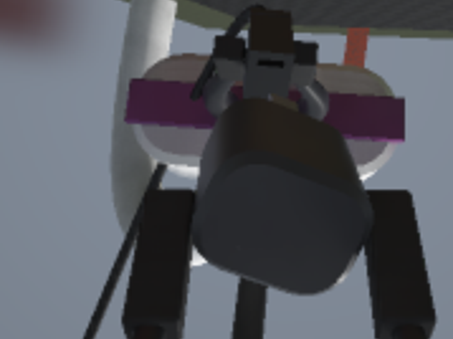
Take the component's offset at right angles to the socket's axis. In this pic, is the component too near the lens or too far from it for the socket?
Too near

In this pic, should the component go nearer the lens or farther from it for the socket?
Farther

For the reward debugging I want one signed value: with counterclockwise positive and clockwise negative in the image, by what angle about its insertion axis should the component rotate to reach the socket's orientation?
17°

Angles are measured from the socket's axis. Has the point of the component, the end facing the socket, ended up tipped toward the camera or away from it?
Away from it

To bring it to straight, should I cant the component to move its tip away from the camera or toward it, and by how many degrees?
Tip toward the camera, 16°

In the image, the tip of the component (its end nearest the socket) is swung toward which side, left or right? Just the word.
left

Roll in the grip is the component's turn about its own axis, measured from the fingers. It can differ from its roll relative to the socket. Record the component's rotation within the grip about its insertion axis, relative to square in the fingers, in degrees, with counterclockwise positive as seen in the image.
-23°

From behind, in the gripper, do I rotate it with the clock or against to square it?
against

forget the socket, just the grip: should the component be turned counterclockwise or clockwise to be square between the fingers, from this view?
counterclockwise
